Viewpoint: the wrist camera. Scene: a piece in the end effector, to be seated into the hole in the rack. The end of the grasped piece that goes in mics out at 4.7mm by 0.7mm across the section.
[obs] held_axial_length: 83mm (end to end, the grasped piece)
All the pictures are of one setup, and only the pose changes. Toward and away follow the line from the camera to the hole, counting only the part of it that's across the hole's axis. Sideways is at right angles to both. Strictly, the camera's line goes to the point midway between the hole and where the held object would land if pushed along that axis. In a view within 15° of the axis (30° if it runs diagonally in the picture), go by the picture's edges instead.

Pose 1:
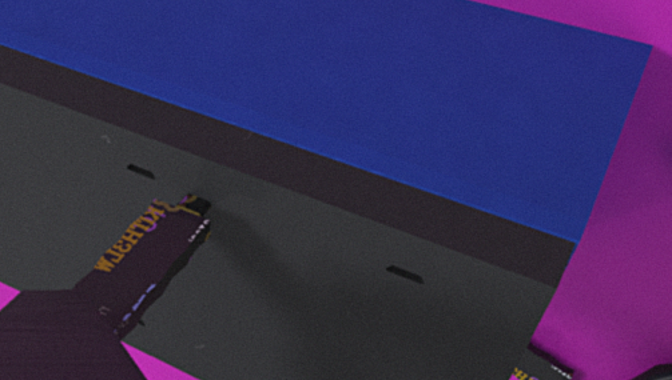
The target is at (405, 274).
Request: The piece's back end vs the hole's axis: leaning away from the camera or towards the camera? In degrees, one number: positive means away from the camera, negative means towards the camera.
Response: 6

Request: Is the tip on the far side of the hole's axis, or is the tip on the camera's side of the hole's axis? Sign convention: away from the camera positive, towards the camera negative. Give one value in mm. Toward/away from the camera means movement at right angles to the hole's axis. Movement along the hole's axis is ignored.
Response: 12

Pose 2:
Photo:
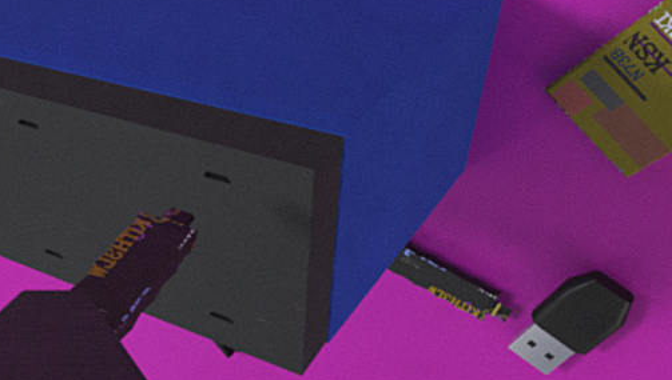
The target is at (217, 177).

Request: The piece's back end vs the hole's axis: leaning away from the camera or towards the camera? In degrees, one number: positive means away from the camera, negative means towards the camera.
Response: -5

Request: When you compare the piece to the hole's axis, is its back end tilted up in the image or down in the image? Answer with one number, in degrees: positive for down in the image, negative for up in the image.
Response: 4

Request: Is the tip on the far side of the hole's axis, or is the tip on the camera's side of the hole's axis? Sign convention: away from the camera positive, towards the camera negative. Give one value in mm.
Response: -3

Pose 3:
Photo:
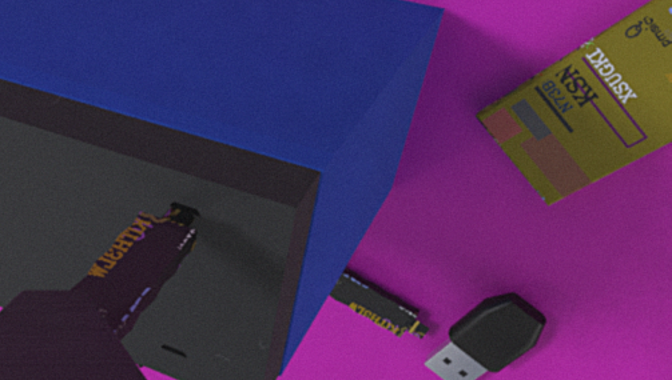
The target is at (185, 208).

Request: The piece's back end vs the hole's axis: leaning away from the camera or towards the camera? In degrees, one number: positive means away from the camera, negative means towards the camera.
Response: 0

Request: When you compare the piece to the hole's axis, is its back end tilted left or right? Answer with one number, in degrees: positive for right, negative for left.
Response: 0

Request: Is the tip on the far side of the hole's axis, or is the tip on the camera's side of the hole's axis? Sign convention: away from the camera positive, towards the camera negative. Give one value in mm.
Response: 0

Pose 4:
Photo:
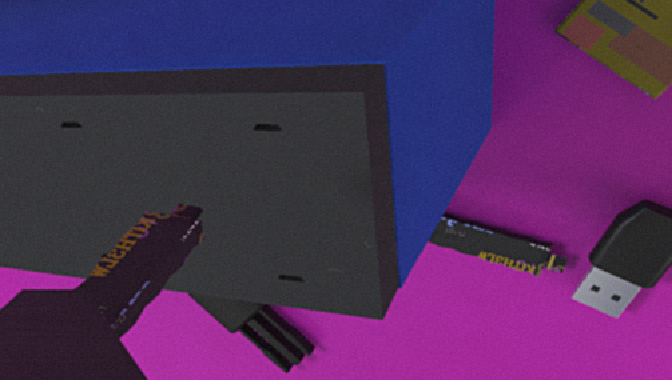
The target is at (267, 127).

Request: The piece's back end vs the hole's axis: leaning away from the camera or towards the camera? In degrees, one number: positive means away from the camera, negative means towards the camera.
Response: 2

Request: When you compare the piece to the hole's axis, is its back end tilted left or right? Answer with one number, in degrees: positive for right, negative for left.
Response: 0

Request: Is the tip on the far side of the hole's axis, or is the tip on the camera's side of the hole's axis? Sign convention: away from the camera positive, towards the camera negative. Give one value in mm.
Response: 1

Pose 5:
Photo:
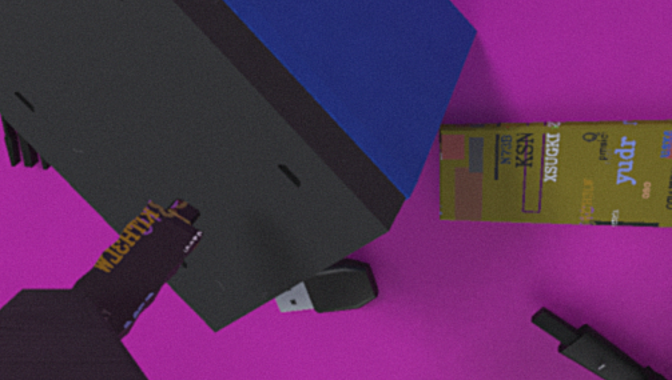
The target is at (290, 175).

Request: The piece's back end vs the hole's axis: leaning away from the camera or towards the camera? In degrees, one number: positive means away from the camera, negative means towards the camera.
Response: 3

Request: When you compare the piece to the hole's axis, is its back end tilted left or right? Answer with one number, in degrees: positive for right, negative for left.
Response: -1

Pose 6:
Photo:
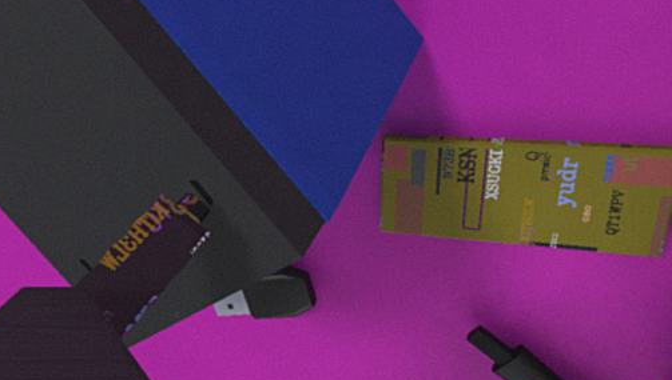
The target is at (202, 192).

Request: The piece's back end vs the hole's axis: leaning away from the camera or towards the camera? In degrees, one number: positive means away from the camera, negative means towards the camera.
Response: 7

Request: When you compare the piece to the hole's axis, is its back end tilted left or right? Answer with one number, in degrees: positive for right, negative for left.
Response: -2

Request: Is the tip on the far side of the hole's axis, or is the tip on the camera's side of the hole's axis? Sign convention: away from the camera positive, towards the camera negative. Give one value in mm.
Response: -1

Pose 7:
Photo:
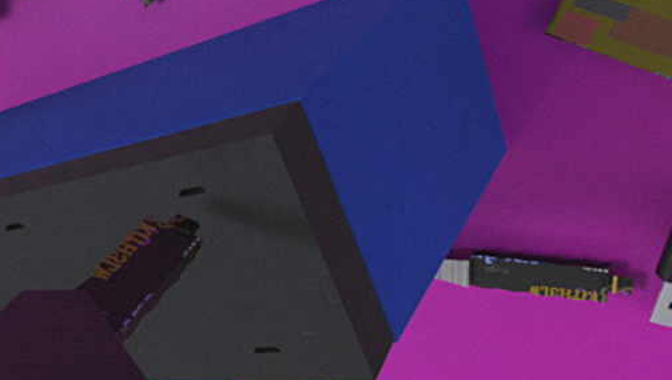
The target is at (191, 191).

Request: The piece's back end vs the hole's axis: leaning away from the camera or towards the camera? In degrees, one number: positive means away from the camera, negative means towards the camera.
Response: -1

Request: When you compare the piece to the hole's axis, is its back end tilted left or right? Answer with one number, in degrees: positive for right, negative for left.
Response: -2

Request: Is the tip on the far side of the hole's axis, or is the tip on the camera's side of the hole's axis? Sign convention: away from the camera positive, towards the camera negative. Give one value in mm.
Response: 1

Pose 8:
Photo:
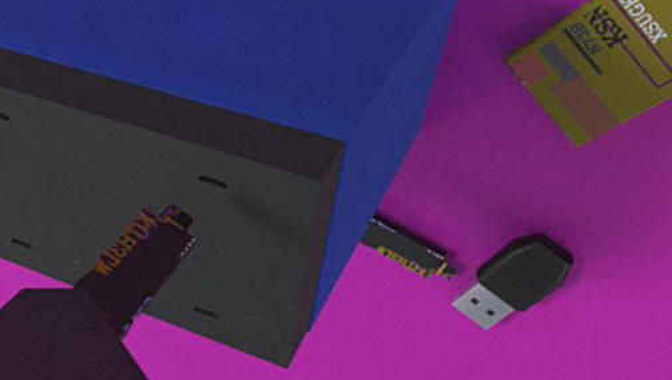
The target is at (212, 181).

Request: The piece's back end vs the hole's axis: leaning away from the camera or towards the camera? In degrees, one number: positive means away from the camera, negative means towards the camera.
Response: -5
